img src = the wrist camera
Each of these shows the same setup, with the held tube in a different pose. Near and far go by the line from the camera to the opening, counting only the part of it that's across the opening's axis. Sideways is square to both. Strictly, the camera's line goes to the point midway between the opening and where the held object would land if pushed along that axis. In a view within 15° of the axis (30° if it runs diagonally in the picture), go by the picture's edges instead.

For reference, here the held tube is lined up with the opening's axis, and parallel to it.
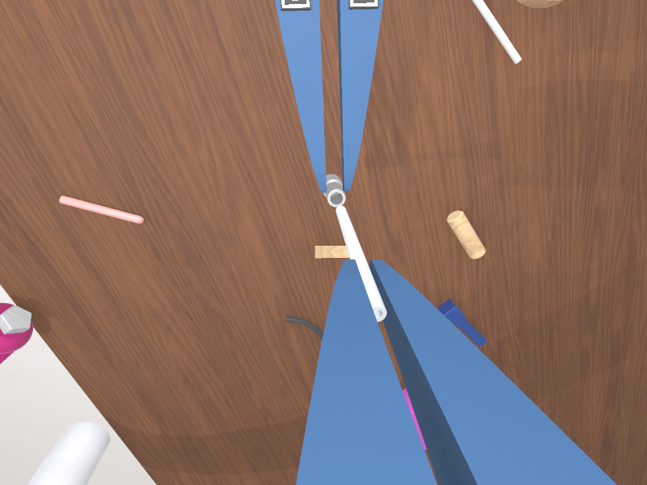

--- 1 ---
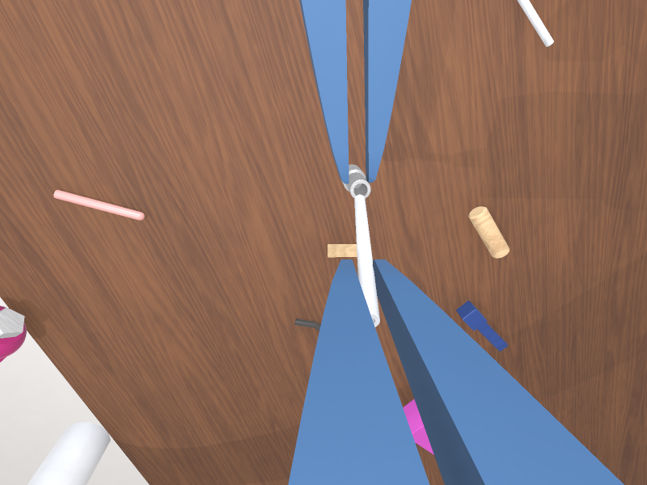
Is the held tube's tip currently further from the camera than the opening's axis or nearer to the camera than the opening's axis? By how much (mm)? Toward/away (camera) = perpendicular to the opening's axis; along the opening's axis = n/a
further, 3.0 mm

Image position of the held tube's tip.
(359, 199)

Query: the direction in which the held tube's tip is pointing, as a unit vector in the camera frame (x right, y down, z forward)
[0.05, -0.47, 0.88]

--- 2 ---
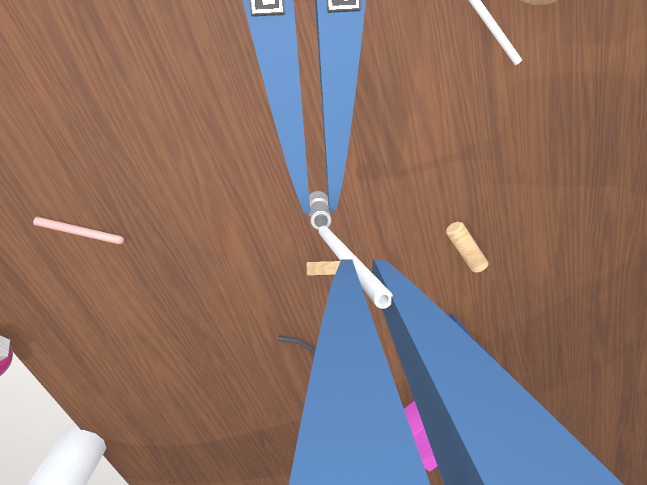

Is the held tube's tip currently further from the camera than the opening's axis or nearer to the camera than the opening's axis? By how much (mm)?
further, 5.4 mm

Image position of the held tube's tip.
(323, 230)

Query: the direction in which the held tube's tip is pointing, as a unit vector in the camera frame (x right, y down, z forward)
[-0.19, -0.23, 0.96]

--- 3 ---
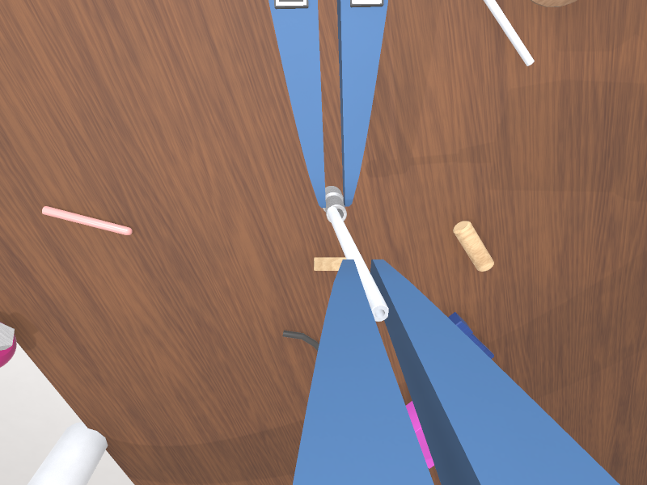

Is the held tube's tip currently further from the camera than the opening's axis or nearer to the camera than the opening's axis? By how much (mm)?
nearer, 3.8 mm

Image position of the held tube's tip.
(332, 211)

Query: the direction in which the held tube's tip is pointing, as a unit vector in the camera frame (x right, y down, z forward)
[-0.13, -0.38, 0.92]

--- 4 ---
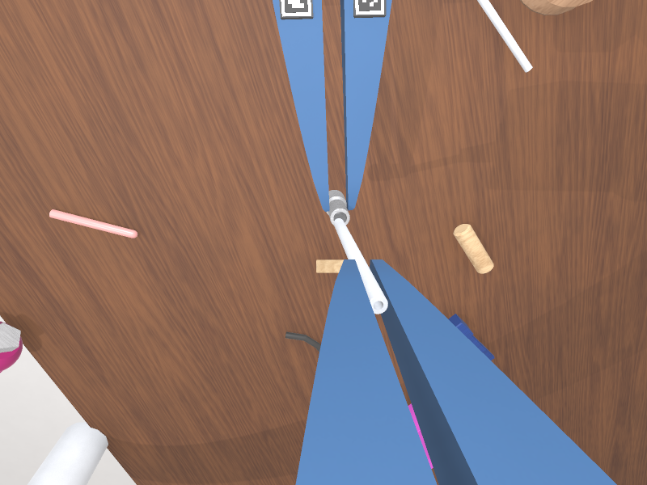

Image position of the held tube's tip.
(338, 223)

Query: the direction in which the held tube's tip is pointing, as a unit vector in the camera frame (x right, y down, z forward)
[-0.08, -0.29, 0.95]
